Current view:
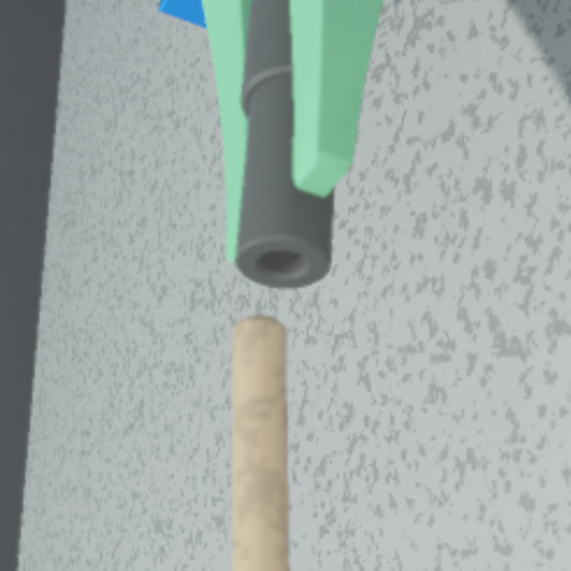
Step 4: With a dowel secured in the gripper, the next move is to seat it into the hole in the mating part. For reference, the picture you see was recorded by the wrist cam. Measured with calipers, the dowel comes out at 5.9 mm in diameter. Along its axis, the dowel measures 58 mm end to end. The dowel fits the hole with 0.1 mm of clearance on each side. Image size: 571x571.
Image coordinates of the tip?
(259, 321)

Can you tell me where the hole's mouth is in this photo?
(282, 265)

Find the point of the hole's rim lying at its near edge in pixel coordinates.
(283, 253)

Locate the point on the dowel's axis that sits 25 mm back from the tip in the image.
(260, 550)

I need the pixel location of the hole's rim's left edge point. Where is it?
(260, 263)

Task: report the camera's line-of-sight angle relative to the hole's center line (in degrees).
57°

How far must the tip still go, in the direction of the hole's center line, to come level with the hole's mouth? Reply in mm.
20.0 mm

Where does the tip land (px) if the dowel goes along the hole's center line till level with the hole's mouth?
(271, 175)

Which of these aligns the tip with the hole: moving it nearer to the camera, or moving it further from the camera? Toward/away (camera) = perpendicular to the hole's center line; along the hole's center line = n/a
Further

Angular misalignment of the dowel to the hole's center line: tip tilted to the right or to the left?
Left

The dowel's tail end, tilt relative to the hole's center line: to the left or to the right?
Right

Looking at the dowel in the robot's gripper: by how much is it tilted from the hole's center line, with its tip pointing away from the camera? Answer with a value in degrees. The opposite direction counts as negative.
-9

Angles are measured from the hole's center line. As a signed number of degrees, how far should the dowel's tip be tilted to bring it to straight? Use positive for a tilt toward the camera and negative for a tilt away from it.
-9°
